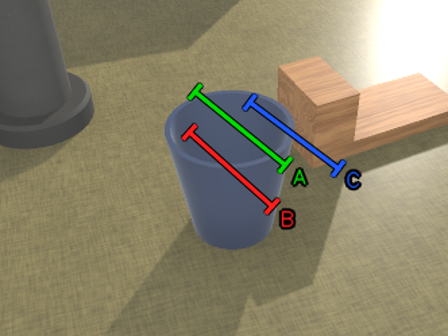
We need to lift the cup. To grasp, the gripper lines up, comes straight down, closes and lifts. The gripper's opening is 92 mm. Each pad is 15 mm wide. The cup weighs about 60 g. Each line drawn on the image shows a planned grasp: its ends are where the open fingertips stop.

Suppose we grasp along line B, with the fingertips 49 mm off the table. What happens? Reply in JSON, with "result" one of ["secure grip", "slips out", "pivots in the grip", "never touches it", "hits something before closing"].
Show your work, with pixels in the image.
Open fingertips: (189, 132) and (272, 206)
Way in: clear.
The fingers overlap it by 32 mm from their tips.
Width at the pads: 79 mm
Once gripped, the pads press on it about 5° from head-on.
Weight: about 60 g
Center of mass: (232, 179), 2 mm horizontally from the middle of where it's gripped
The pads can hold that.
Answer: {"result": "secure grip"}
